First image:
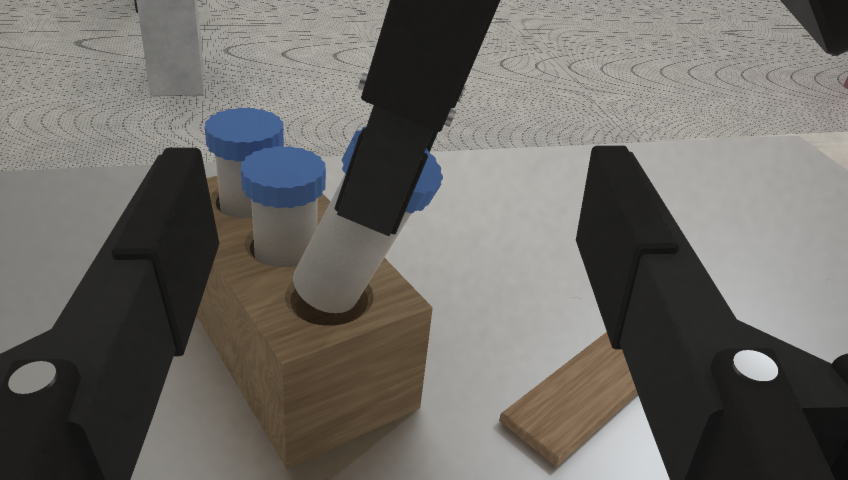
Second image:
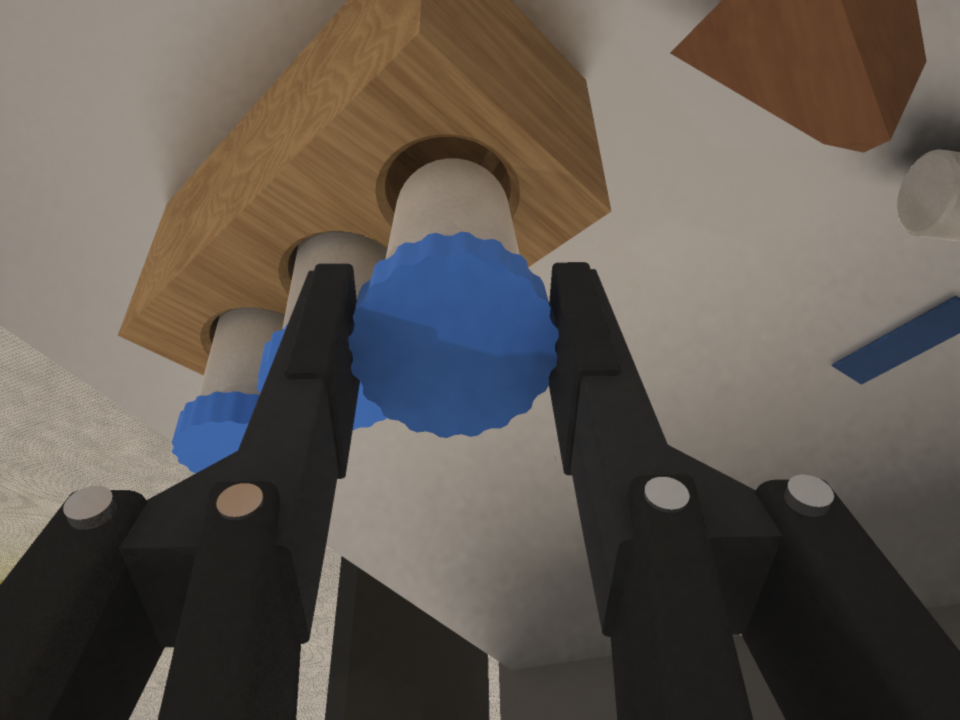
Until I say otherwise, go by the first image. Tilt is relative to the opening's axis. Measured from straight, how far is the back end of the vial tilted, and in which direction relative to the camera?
7°, toward the camera
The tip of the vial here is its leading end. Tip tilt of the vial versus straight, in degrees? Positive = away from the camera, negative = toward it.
+7°
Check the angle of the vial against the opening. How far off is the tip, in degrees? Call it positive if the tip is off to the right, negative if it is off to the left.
-21°
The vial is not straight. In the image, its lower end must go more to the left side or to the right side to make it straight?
right
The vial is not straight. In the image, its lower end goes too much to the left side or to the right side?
left
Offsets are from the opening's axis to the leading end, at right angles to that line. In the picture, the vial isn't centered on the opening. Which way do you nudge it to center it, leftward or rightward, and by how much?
Rightward, 1.7 mm
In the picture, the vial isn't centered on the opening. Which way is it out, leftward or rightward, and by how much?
Leftward, 1.7 mm
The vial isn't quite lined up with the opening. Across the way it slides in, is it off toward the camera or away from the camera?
toward
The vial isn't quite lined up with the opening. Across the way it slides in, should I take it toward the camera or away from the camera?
away
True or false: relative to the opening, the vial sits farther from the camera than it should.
False
